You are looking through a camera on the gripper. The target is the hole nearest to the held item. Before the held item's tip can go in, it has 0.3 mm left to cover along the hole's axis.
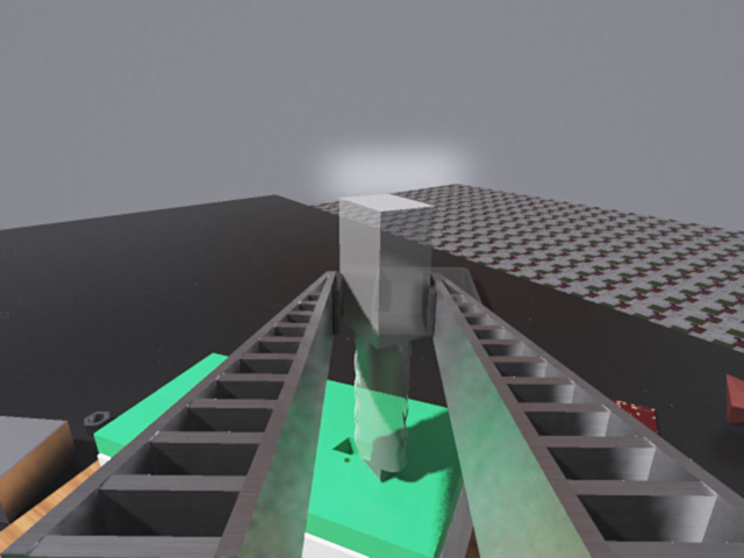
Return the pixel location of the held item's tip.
(378, 464)

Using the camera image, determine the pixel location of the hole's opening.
(355, 447)

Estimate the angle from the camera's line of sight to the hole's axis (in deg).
49.3°

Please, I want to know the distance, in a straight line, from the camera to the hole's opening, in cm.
17.5 cm

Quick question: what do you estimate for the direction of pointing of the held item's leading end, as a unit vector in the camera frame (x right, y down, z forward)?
[-0.01, 0.94, 0.33]

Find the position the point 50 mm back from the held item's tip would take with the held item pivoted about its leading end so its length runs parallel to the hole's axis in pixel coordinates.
(376, 332)

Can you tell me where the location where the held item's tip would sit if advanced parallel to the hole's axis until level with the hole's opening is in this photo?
(379, 465)

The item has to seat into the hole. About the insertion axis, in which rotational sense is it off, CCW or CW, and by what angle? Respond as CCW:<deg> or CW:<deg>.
CW:35.9

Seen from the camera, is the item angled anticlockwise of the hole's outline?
No

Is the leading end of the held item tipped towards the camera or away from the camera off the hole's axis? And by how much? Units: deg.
towards, 1.2°

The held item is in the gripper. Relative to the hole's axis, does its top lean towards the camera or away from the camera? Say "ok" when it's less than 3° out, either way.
ok

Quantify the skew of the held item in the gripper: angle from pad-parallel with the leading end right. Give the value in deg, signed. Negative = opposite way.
0.0

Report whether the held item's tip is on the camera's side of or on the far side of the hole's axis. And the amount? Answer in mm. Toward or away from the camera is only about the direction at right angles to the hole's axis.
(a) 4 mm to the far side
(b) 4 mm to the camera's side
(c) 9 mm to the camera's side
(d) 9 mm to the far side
c

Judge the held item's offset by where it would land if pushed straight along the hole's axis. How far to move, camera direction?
9 mm away from the camera.

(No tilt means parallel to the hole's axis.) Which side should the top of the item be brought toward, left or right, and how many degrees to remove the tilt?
Left, 2.0°

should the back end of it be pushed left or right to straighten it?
left
